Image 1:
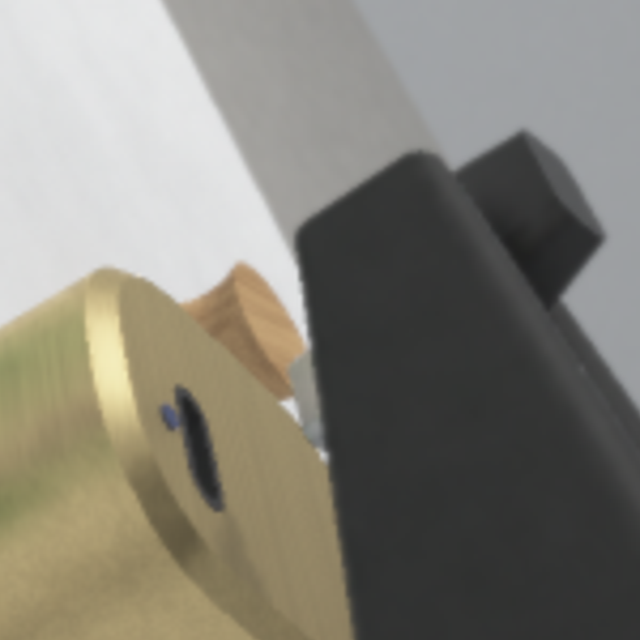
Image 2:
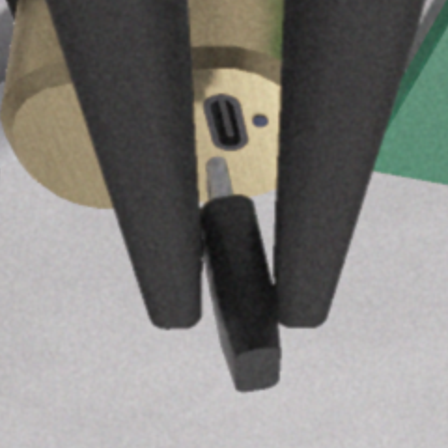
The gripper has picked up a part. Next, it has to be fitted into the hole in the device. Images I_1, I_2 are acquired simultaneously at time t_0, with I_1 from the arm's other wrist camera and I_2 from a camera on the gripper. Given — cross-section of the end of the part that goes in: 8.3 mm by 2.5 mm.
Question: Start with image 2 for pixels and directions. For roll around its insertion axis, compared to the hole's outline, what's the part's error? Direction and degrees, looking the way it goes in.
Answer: Clockwise 9.0°

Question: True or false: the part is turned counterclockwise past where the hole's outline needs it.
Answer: False

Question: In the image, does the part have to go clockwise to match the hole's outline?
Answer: No.

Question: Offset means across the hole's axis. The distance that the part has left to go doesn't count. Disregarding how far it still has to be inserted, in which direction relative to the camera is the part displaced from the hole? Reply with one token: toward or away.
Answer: toward

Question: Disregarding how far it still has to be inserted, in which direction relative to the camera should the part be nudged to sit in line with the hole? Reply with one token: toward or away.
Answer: away

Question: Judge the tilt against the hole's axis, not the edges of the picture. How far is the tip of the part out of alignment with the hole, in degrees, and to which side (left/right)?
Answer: 11.5 degrees, left

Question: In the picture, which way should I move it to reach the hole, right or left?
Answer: right

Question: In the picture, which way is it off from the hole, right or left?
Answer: left

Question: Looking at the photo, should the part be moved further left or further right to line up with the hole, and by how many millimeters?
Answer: Further right, 1.0 mm

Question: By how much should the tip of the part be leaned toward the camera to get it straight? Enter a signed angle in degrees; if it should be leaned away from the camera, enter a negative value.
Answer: -1.9°

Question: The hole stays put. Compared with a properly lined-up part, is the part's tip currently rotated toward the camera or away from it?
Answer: The tip is rotated 1.9° toward the camera.

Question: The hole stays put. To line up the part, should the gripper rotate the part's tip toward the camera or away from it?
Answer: Rotate the tip 1.9° away from the camera.
